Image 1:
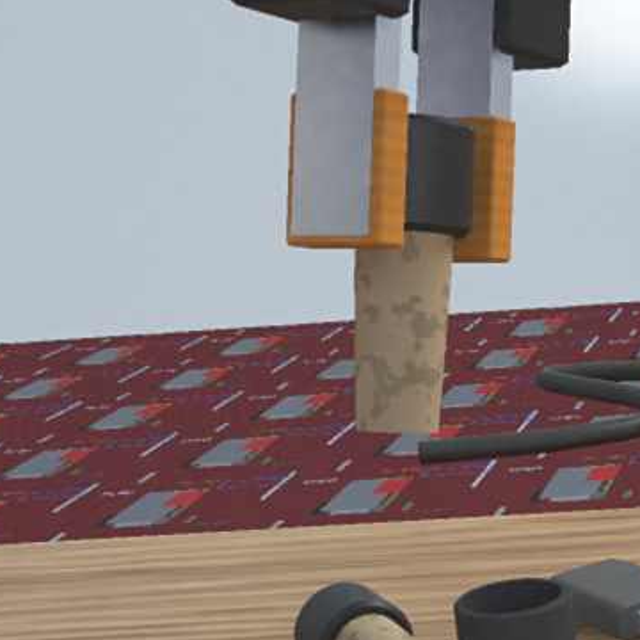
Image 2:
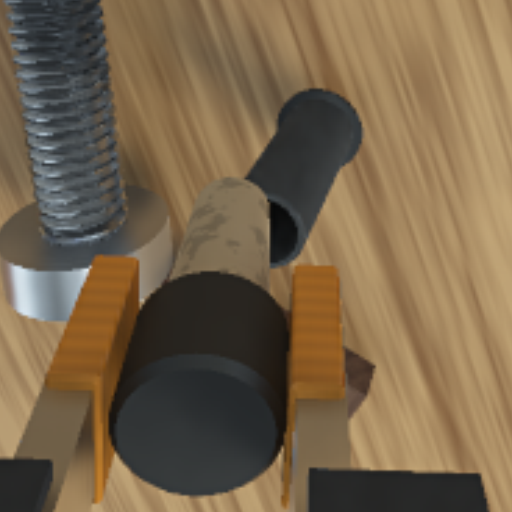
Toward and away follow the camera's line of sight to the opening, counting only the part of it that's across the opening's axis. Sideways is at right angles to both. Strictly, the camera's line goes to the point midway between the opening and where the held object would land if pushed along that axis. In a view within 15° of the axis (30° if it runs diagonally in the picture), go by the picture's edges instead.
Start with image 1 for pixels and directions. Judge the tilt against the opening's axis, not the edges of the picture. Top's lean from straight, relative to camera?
11° away from the camera.
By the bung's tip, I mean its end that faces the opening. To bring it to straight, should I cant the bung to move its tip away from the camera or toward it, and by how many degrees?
Tip away from the camera, 11°
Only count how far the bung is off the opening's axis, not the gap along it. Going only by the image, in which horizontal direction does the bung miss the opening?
Leftward
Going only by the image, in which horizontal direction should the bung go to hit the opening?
Rightward
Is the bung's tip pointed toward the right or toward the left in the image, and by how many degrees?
Toward the left, 9°
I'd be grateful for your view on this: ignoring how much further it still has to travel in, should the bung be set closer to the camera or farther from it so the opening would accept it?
closer
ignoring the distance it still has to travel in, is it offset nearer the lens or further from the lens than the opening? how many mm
further from the lens, 12 mm
